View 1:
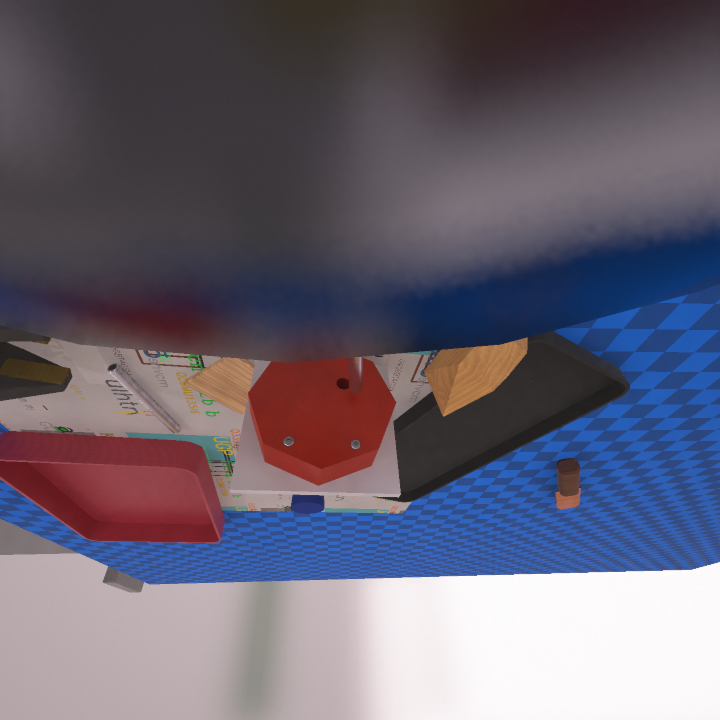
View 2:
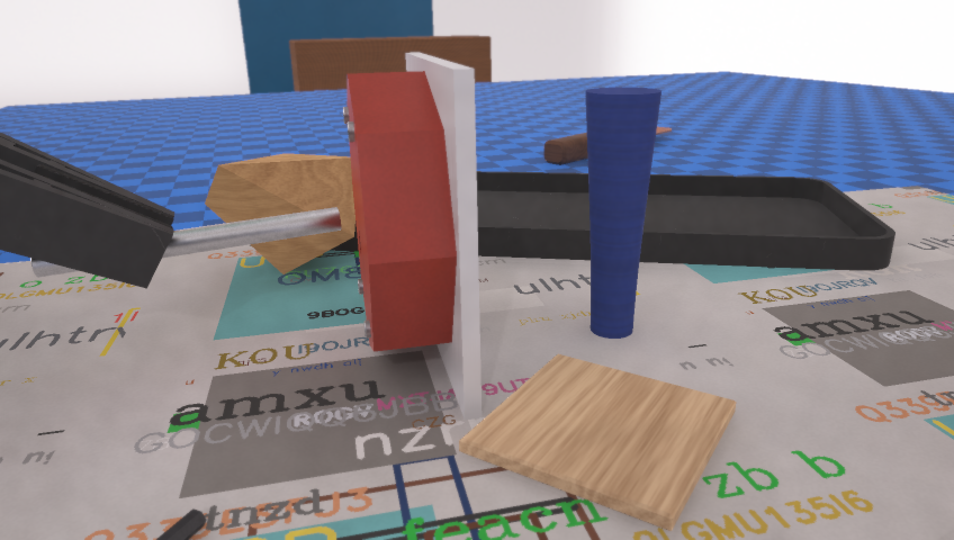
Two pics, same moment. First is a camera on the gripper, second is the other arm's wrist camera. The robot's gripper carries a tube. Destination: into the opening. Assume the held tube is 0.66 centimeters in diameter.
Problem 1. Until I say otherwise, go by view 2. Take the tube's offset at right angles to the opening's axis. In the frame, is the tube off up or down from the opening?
up
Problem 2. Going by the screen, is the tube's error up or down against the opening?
The error is up on the screen.
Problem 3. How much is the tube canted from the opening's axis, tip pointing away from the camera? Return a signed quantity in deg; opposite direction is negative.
8
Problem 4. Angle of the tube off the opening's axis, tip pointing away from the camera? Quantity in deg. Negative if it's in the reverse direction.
8
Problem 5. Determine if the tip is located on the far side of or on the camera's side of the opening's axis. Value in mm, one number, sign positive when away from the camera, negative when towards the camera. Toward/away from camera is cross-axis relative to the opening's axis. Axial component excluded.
4
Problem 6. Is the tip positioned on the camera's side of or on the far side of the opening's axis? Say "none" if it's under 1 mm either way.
Far side
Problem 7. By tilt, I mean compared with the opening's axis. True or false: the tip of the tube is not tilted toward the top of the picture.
False
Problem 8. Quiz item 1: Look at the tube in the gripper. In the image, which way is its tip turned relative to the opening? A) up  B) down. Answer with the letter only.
A
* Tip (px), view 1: (355, 387)
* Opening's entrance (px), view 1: (343, 383)
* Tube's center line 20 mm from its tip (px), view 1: (355, 360)
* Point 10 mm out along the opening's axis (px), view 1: (345, 371)
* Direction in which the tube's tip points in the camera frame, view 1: [0.00, 0.67, 0.74]
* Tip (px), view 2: (338, 218)
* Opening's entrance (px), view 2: (359, 242)
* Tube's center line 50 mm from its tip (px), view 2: (142, 248)
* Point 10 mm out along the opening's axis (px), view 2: (322, 245)
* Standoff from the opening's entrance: 5 mm
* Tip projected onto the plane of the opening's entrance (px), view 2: (357, 217)
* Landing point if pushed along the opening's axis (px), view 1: (354, 393)
